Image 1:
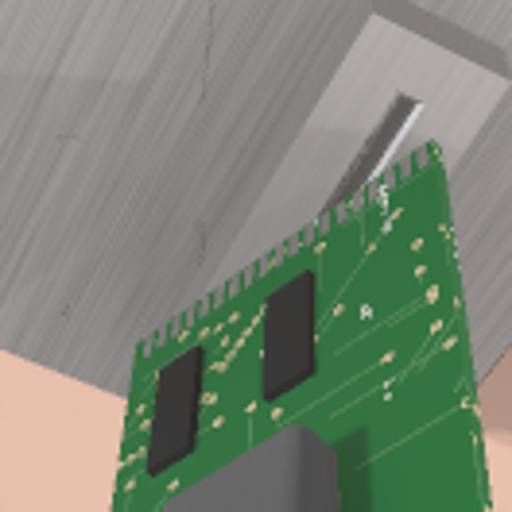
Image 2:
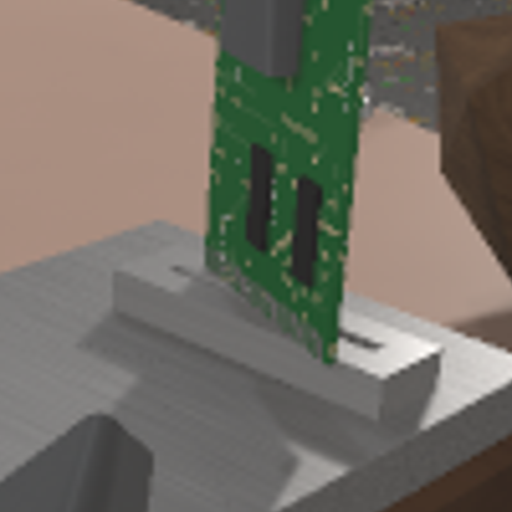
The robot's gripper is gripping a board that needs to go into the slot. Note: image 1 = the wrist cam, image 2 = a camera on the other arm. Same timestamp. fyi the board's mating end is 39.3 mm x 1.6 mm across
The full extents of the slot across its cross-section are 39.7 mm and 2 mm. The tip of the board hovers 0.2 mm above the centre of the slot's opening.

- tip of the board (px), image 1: [282, 249]
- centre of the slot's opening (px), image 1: [311, 253]
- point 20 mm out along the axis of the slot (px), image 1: [310, 376]
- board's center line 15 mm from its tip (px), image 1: [279, 339]
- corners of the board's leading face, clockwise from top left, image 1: [137, 342], [431, 138], [441, 149], [147, 351]
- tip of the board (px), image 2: [266, 312]
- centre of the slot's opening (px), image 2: [273, 306]
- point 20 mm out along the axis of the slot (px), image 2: [283, 181]
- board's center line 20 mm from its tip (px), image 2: [276, 186]
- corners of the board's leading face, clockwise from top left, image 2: [204, 265], [213, 264], [335, 364], [325, 366]
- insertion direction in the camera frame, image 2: [-0.09, 0.86, 0.50]
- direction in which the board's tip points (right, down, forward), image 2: [-0.09, 0.86, 0.50]
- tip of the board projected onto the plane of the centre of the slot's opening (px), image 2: [266, 313]
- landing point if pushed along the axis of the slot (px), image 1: [282, 249]

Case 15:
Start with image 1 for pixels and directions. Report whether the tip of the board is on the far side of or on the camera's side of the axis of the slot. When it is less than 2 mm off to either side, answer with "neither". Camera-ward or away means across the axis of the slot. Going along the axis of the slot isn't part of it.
neither

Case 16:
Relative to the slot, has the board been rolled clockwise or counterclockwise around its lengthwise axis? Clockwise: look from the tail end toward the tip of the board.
clockwise

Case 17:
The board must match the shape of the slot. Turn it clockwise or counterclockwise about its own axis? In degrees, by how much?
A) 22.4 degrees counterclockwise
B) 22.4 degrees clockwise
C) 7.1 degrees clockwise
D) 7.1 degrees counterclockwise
A

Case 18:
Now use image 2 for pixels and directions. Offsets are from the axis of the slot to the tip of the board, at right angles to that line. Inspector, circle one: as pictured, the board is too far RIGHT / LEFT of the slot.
Left

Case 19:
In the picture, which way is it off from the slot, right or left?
left
